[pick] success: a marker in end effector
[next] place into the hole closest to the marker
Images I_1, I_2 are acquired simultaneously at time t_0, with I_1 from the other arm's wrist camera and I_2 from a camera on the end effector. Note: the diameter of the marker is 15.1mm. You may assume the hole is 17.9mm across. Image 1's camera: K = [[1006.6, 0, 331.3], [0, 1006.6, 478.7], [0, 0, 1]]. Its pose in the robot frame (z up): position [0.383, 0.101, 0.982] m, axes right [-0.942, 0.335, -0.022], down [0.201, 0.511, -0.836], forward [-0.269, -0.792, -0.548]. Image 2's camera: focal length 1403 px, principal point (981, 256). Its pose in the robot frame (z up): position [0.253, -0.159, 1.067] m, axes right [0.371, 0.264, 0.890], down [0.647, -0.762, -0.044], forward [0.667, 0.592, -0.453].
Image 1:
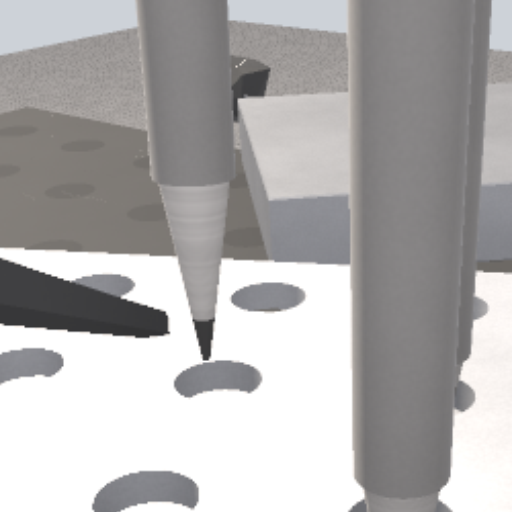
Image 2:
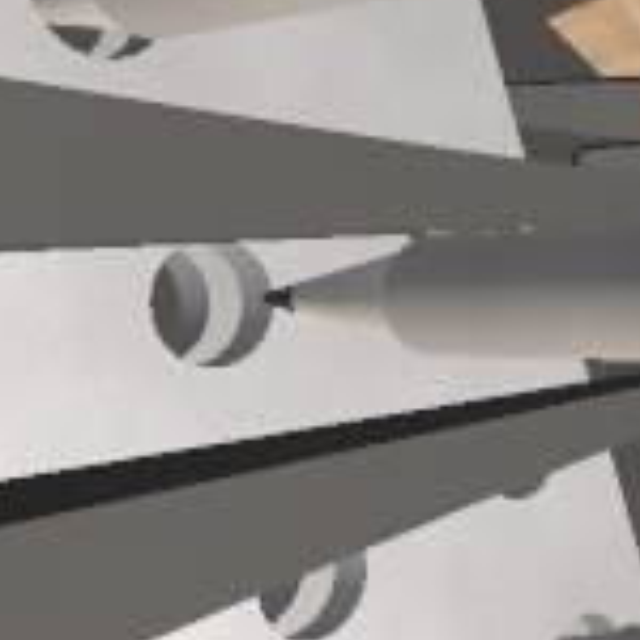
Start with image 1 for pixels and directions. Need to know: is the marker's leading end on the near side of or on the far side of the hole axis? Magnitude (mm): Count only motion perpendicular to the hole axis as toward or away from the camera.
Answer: near side, 2.7 mm
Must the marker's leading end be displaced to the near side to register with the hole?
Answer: no
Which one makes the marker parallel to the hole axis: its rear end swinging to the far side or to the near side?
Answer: near side
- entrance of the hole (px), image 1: (218, 380)
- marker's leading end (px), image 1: (206, 359)
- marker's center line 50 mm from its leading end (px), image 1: (187, 87)
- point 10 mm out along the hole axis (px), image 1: (213, 335)
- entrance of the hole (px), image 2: (214, 302)
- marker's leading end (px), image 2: (266, 298)
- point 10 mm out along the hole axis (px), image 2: (262, 299)
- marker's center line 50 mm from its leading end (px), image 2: (520, 294)
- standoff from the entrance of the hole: 6.3 mm
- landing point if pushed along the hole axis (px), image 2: (236, 299)
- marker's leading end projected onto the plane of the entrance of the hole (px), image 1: (209, 387)
